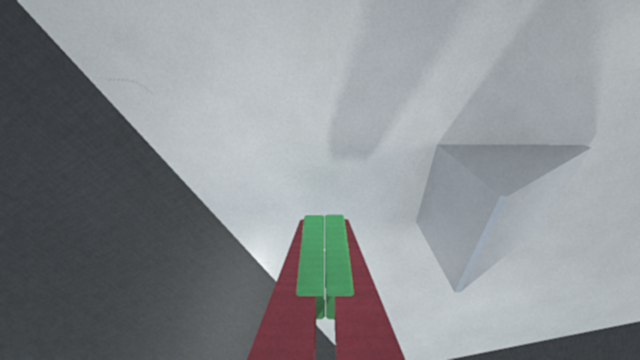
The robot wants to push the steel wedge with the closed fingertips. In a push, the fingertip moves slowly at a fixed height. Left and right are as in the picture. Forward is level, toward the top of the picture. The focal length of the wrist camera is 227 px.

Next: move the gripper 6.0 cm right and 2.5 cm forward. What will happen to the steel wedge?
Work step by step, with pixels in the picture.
The push goes from (324, 225) to (498, 171).
In the picture, it goes mostly right.
The center of mass is at (491, 204). Projected to the push's height, it's at (498, 210).
The push's line passes above the center of mass.
Pushing right, above the center of mass, turns it clockwise.
Answer: It slides, and turns clockwise by about 30° (seen from above).

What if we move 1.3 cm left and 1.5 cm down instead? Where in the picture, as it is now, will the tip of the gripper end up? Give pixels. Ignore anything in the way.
(296, 203)

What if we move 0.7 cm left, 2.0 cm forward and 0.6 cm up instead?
(303, 190)
